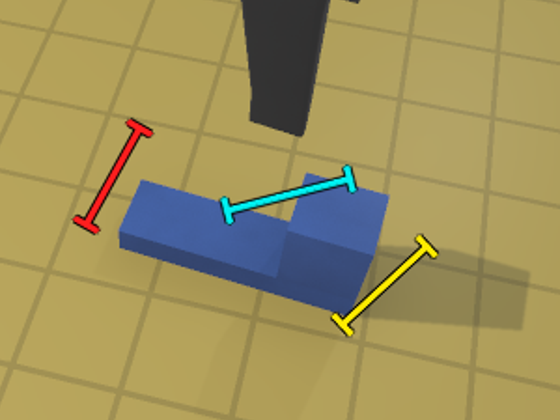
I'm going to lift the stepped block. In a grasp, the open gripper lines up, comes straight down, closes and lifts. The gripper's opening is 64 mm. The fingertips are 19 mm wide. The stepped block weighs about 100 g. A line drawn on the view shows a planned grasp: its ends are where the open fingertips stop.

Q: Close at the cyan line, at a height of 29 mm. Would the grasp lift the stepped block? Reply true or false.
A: false
